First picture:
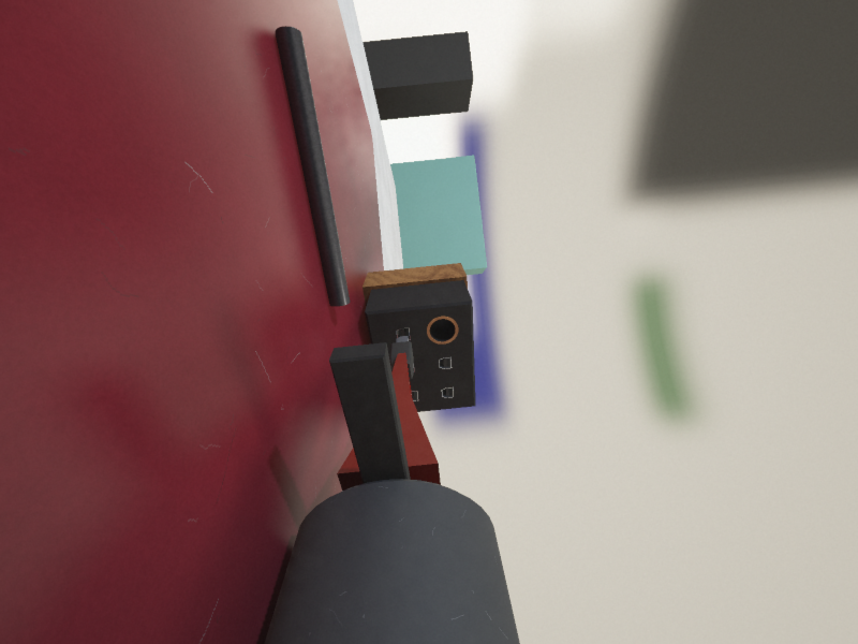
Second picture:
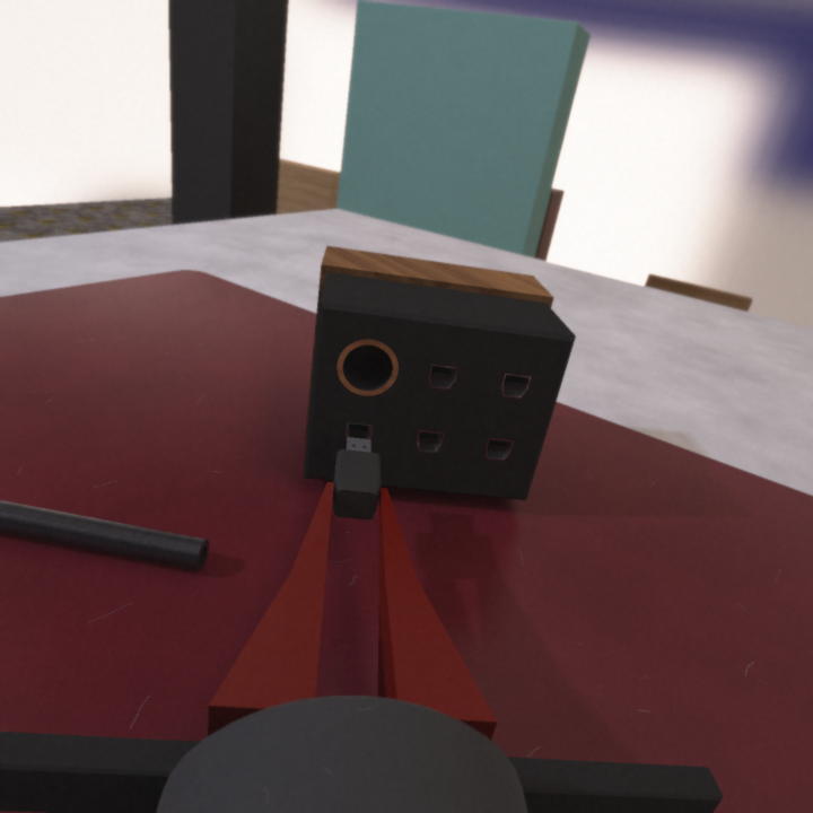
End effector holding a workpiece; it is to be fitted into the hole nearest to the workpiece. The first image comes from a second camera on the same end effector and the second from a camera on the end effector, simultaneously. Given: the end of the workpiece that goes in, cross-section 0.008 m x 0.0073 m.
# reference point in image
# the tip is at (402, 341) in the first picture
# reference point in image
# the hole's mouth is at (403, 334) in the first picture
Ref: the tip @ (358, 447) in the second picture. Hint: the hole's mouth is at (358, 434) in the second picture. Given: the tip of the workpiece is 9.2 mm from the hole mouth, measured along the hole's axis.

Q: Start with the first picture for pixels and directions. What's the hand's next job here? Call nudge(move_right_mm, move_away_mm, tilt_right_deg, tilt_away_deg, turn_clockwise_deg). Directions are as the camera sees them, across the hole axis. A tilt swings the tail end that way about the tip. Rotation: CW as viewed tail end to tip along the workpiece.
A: nudge(0.0, 0.1, 0, 0, 0)
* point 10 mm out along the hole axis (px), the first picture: (402, 342)
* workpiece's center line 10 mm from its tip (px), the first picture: (402, 349)
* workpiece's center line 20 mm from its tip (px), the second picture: (356, 479)
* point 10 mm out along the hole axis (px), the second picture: (358, 448)
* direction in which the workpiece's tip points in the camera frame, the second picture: [-0.04, -0.45, 0.89]
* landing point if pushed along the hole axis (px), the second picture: (358, 434)
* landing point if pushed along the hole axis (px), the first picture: (403, 334)
